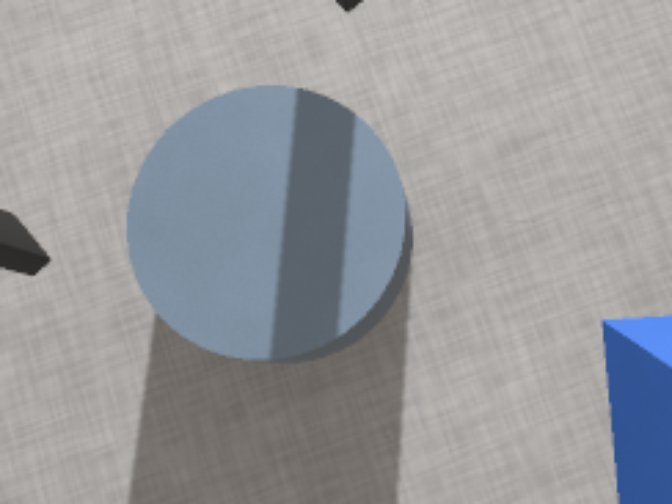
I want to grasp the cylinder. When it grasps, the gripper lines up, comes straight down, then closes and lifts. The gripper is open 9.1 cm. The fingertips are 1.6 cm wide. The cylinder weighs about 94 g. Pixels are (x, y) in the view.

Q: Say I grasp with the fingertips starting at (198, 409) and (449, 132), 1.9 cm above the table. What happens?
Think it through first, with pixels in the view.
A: Way in: clear.
The fingers overlap it by 1.2 cm from their tips.
Width at the pads: 6.2 cm
Once gripped, the pads press on it about 15° from head-on.
Weight: about 94 g
Center of mass: (278, 229), 1.6 cm horizontally from the middle of where it's gripped
The pads can hold that.
Answer: It's held firmly, and lifts cleanly.
